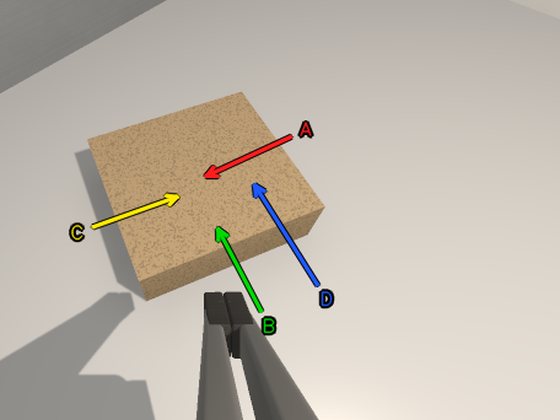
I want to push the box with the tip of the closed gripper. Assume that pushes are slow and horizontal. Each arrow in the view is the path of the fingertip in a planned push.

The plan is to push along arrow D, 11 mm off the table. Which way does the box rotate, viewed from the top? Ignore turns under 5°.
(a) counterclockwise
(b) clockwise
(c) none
a
